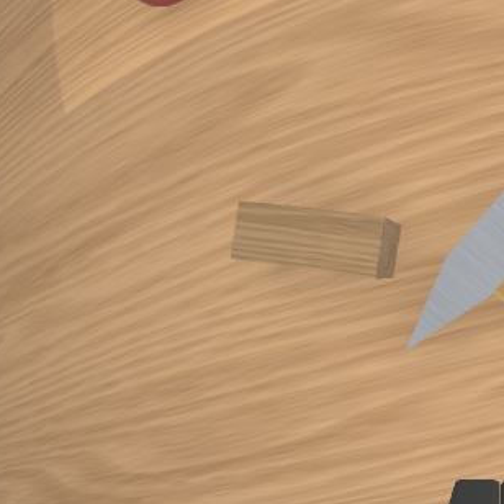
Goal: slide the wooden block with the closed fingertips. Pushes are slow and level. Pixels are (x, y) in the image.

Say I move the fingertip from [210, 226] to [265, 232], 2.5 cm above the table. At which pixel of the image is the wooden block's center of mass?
[317, 240]

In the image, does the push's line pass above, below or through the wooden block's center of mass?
Through it

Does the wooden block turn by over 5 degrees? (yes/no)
no
